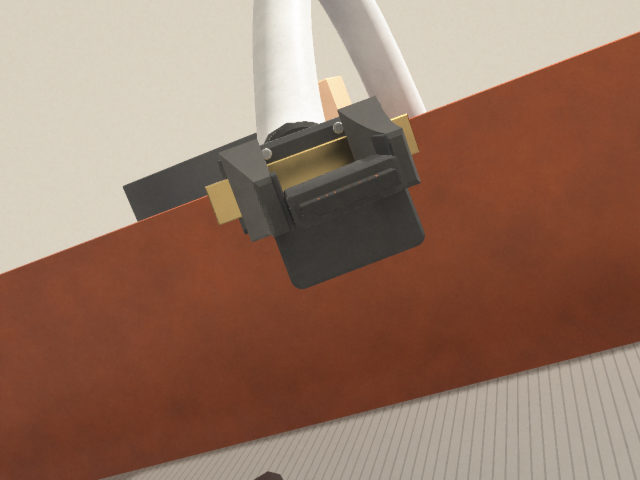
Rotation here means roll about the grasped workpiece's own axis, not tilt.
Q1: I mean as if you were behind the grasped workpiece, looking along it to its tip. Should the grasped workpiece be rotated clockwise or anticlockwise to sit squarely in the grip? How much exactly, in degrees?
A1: anticlockwise, 2°
